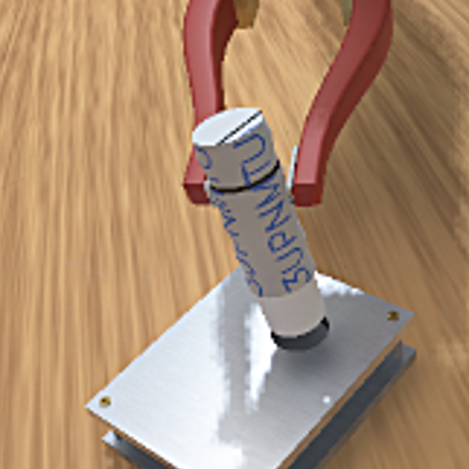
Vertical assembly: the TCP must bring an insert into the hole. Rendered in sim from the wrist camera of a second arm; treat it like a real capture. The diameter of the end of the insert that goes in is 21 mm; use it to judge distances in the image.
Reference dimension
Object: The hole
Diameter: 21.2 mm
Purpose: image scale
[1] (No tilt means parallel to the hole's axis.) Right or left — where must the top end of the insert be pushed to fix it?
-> It must be pushed to the right.

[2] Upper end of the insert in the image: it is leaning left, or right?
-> left

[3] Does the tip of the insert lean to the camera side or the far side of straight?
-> It leans to the camera side, by 3.8°.

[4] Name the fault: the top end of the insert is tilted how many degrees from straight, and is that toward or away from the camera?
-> 3.8 degrees away from the camera

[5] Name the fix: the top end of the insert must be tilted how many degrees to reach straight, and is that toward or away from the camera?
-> 3.8 degrees toward the camera

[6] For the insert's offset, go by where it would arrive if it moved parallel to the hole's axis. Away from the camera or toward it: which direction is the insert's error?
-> Toward the camera.
